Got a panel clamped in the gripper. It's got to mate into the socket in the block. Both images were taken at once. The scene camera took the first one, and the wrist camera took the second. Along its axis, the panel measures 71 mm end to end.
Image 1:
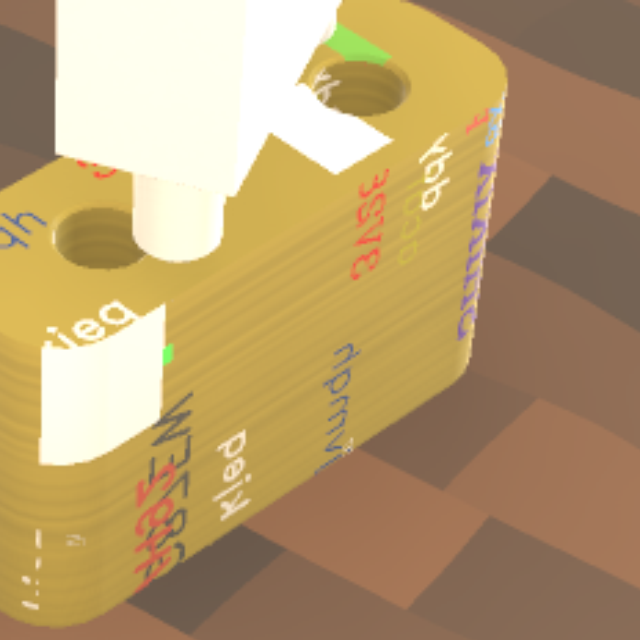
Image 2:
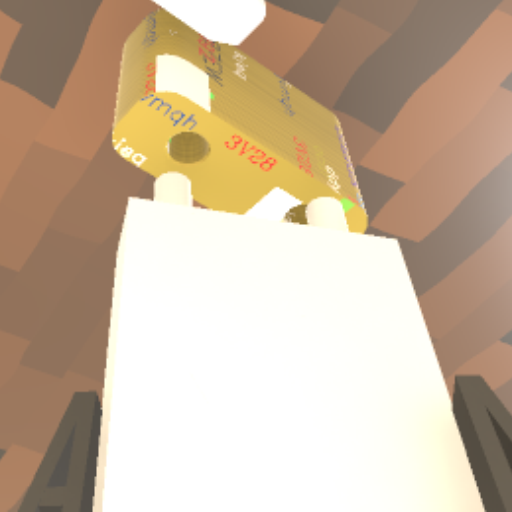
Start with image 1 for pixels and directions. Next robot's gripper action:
Turn the panel 27° clockwise, as seen from its tail end. Then slide it straight in.

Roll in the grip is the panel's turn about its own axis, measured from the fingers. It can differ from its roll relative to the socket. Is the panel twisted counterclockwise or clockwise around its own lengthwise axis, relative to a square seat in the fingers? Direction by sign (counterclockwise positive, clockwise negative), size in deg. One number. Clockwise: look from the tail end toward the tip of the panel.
-18
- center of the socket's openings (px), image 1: x=234, y=157
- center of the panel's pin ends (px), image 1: x=237, y=129
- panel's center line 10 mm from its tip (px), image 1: x=243, y=37
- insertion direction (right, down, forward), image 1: [-0.01, 0.69, 0.73]
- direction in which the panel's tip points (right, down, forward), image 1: [-0.01, 0.69, 0.73]
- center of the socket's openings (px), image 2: x=247, y=185
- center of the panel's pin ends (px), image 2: x=248, y=196
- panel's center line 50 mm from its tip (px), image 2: x=274, y=426
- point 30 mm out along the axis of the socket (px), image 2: x=260, y=301
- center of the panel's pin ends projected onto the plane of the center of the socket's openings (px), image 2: x=247, y=186
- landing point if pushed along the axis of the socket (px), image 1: x=235, y=157
